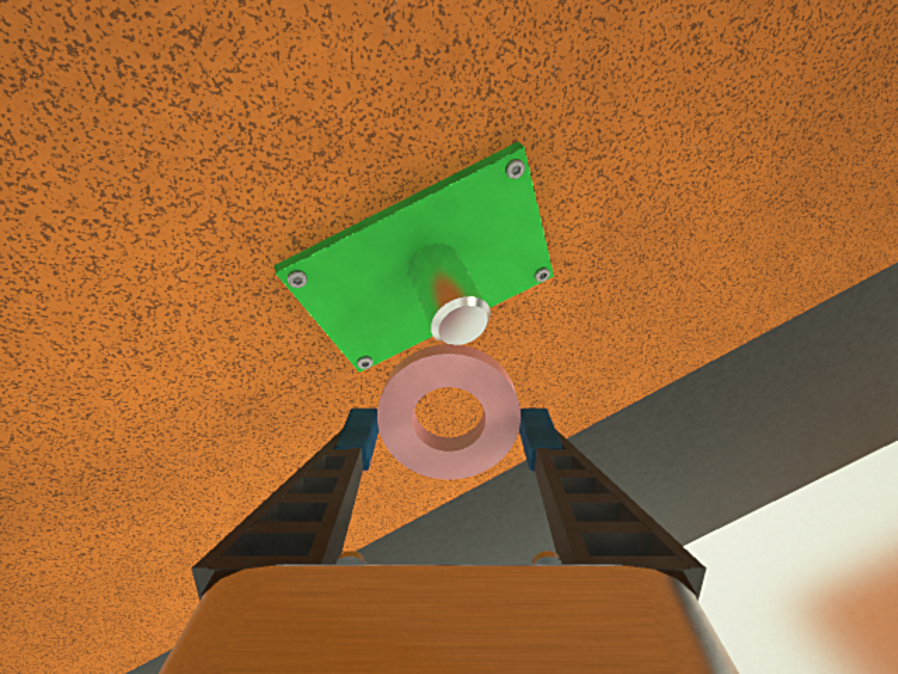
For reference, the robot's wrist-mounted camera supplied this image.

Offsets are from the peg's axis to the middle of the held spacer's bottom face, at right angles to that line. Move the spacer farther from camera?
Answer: No

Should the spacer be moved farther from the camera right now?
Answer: No

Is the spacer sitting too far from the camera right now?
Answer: Yes

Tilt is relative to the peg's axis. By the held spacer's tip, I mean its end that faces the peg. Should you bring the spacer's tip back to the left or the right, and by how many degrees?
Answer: The left, 9°

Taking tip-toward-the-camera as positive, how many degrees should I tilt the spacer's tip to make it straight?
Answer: 28 degrees

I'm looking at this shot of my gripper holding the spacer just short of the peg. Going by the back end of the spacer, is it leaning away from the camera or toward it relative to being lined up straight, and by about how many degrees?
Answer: Toward the camera, 28°

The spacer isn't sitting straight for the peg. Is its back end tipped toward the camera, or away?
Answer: Toward

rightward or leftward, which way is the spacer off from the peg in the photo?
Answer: leftward

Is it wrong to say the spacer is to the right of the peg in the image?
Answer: Yes
